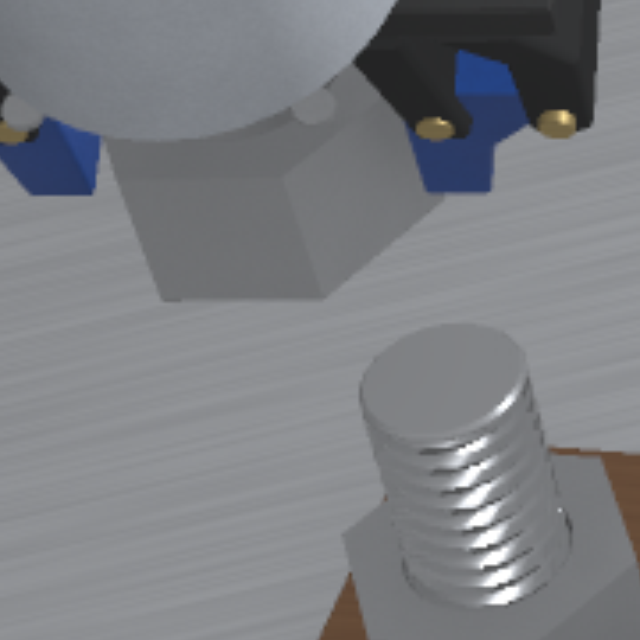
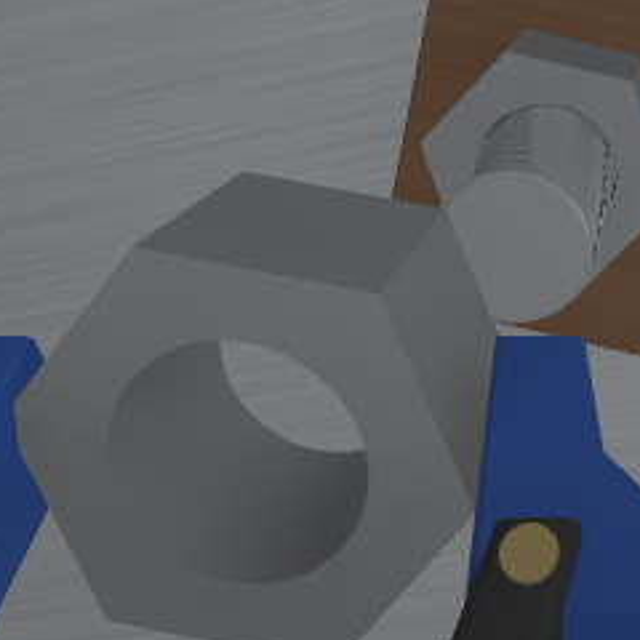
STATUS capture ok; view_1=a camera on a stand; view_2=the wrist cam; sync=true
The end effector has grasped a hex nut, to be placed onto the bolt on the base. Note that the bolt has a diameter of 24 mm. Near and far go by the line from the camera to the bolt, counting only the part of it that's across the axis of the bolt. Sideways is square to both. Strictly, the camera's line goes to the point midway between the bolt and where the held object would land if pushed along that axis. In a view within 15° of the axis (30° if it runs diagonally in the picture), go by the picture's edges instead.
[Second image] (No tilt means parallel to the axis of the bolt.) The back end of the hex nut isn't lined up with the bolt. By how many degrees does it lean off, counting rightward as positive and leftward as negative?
-2°
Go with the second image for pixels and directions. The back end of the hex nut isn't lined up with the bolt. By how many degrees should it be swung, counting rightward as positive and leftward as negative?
+2°
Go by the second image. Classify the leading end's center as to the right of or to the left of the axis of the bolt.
Left
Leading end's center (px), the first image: [286, 203]
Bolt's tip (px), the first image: [441, 377]
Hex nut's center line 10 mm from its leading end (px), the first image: [266, 144]
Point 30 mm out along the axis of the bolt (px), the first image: [396, 207]
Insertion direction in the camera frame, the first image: [0.16, 0.79, 0.59]
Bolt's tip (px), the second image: [511, 249]
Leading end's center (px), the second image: [327, 351]
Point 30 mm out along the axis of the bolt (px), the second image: [461, 359]
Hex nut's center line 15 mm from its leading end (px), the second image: [264, 430]
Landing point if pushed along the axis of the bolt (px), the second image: [408, 238]
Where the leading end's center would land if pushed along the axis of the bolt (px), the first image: [337, 379]
